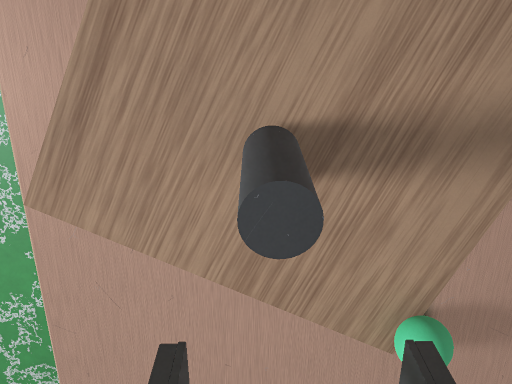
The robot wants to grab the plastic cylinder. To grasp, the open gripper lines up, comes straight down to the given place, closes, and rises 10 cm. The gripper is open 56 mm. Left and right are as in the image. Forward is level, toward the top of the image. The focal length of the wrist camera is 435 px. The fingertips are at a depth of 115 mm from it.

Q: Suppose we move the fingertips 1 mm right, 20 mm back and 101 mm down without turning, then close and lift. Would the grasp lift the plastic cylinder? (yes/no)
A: no

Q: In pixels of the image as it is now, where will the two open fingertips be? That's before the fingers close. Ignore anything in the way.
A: (221, 247) and (333, 246)

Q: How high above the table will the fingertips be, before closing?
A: 78 mm
